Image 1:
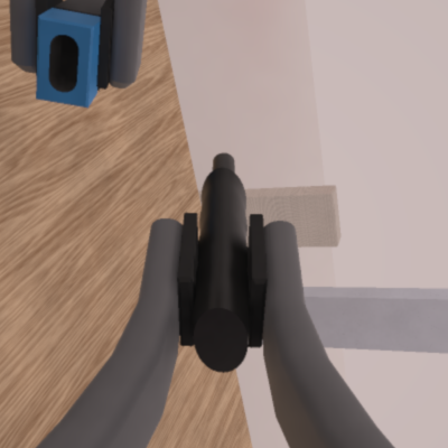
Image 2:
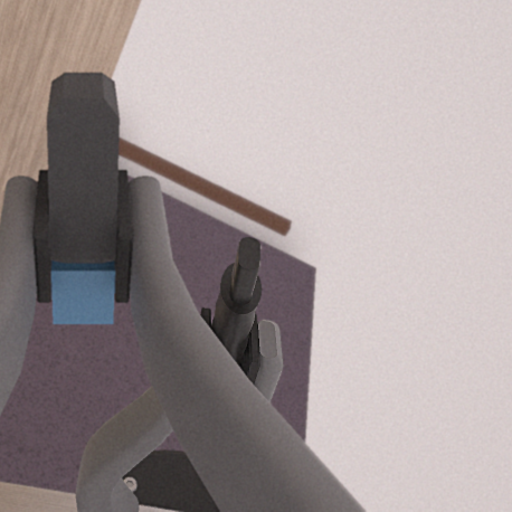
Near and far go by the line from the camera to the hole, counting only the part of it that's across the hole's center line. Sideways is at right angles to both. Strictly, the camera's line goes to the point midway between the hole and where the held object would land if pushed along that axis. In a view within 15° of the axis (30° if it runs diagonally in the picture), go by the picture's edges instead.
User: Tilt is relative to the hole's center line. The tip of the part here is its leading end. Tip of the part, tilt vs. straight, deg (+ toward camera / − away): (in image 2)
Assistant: 10°
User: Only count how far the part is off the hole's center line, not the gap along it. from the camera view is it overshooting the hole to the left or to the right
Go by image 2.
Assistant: to the right
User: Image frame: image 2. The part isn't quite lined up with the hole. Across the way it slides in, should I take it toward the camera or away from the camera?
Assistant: toward
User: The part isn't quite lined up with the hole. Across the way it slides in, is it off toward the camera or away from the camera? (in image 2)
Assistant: away
